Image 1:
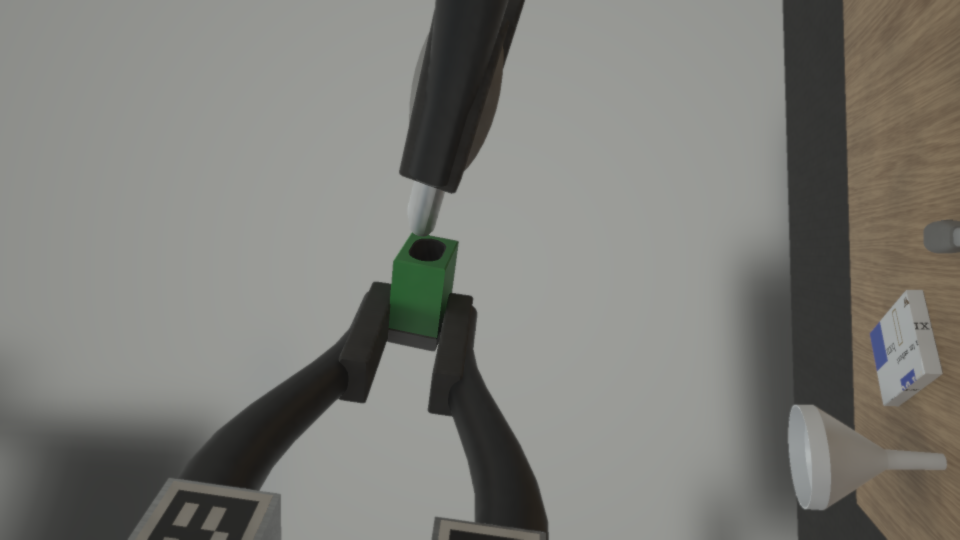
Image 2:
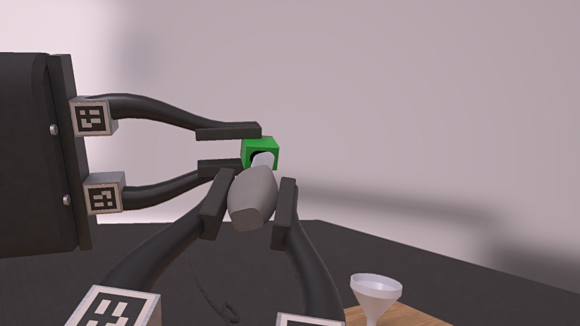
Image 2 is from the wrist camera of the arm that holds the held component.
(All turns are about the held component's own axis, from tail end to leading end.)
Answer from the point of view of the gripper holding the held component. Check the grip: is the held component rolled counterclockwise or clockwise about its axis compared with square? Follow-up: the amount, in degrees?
Counterclockwise, 24.8°

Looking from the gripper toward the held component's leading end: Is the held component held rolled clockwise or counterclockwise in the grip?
Counterclockwise

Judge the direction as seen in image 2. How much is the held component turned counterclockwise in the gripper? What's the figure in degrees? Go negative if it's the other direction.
24.8
